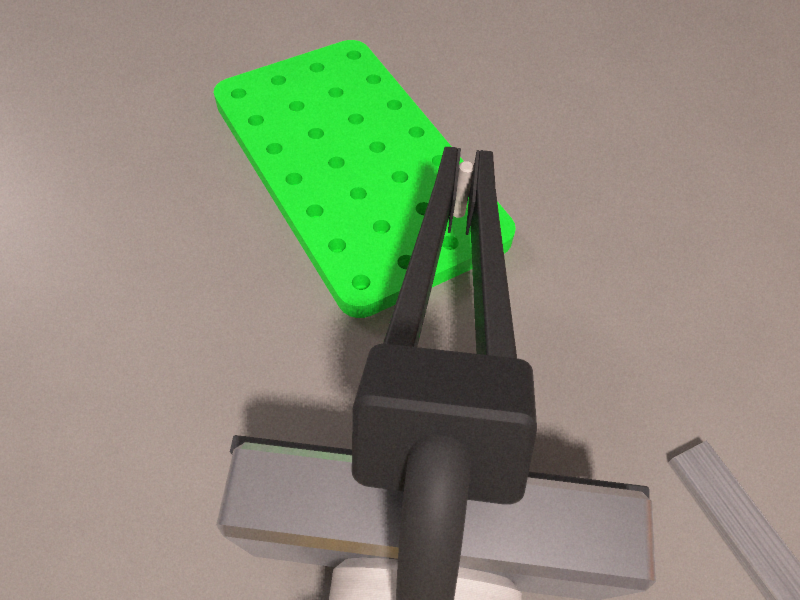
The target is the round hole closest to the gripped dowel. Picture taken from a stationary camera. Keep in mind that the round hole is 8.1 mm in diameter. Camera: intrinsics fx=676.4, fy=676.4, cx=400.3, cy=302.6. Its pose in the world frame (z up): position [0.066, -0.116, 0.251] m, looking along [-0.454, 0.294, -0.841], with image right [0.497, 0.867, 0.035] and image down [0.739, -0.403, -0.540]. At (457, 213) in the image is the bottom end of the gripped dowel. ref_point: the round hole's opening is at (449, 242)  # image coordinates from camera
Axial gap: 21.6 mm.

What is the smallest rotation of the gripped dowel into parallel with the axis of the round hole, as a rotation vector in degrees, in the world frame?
[2, 0, 0]
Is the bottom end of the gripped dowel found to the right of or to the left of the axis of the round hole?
right
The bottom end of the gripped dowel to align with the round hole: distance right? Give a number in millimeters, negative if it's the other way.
-1.5
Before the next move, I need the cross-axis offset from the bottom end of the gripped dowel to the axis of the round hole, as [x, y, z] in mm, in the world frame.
[-1.6, -0.6, 0.0]
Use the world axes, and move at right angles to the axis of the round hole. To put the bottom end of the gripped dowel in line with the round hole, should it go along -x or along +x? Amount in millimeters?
-x, 1.6 mm
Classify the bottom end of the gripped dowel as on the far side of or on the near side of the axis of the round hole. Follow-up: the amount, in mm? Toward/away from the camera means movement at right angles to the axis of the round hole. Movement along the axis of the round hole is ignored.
near side, 0.8 mm
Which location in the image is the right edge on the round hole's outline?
(458, 244)
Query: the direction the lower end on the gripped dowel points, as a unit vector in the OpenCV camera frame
[-0.06, 0.56, 0.83]
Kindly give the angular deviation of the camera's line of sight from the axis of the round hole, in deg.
38°
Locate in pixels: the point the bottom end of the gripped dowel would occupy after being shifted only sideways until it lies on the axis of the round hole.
(454, 211)
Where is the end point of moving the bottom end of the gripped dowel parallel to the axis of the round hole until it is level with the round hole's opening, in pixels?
(452, 244)
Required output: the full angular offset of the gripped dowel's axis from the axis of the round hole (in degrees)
2°
